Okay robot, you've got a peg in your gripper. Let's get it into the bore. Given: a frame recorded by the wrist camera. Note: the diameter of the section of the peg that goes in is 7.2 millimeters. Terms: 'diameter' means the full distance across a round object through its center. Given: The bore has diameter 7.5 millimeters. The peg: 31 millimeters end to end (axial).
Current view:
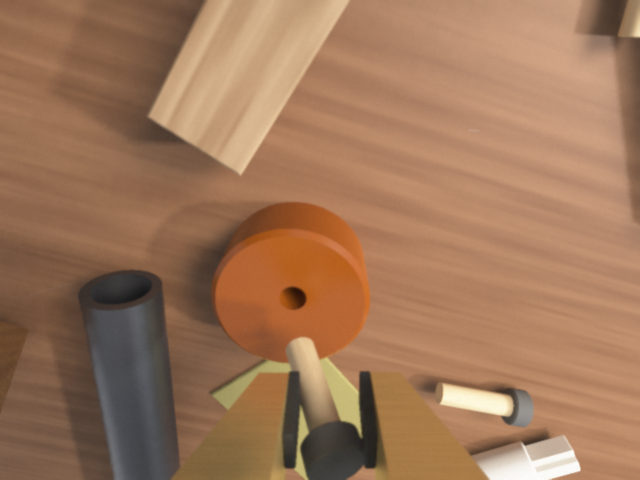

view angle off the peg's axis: 49°
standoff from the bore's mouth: 11.9 mm

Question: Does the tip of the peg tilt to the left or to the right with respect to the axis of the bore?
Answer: left

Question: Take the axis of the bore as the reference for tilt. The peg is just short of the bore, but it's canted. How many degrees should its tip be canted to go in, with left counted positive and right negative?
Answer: -18°
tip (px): [299, 347]

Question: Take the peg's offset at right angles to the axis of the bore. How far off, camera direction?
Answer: 6.7 mm too far from the camera.
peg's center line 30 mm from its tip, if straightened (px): [290, 451]

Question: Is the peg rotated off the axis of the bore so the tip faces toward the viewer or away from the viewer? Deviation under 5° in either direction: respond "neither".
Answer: toward

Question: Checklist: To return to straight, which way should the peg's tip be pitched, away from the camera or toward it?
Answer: The tip should be pitched 7° away from the camera.
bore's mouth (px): [293, 298]
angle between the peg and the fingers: 19°
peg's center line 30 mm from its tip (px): [335, 460]
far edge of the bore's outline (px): [291, 309]
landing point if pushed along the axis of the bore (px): [302, 320]
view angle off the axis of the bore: 33°
